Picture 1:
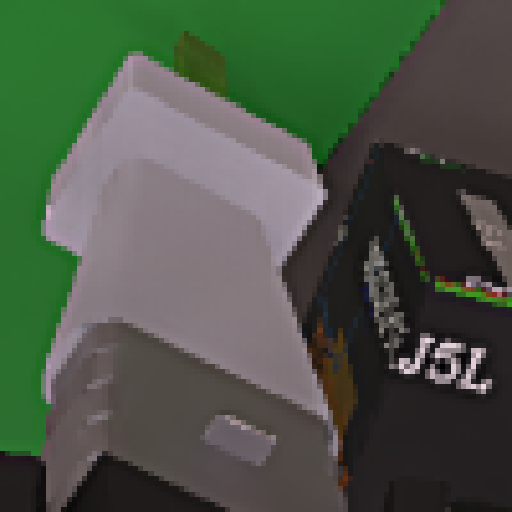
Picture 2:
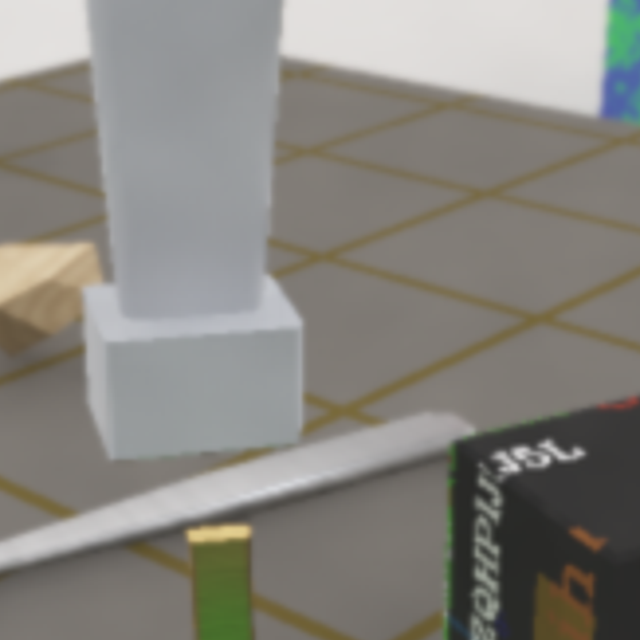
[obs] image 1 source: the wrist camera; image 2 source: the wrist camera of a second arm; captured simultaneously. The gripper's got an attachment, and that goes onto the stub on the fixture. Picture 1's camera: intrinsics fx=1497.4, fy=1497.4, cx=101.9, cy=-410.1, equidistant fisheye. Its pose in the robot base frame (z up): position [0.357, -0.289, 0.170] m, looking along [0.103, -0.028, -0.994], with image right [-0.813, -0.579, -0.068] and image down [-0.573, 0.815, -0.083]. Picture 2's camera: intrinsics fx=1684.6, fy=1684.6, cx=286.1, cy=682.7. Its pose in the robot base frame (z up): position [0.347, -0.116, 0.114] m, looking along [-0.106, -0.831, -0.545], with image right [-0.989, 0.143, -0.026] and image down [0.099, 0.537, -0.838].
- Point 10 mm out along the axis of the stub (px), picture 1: (198, 175)
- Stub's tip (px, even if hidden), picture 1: (199, 142)
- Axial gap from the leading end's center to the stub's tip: 11.4 mm
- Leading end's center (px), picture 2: (192, 423)
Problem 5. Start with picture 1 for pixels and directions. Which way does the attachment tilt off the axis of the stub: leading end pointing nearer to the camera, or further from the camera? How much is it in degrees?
1 degree nearer
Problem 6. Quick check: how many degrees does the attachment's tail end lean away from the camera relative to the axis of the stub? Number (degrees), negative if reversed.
1
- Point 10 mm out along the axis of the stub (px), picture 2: (213, 436)
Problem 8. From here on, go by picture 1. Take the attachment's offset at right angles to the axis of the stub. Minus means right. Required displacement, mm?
-1.4 mm
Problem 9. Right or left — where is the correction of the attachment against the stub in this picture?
Right
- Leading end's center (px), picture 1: (181, 167)
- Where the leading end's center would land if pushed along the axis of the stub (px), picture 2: (199, 534)
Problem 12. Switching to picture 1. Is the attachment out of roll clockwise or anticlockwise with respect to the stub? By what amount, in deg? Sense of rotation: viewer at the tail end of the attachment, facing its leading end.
6 degrees anticlockwise
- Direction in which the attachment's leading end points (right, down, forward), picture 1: [0.04, 0.06, 1.00]
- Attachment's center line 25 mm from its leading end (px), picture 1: (186, 284)
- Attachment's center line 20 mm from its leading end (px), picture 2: (188, 205)
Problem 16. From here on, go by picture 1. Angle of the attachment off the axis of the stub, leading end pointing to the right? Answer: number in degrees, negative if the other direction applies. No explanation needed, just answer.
-2
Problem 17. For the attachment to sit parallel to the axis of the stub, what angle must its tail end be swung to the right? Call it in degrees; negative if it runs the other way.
-2
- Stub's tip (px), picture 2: (218, 533)
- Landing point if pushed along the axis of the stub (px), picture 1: (183, 130)
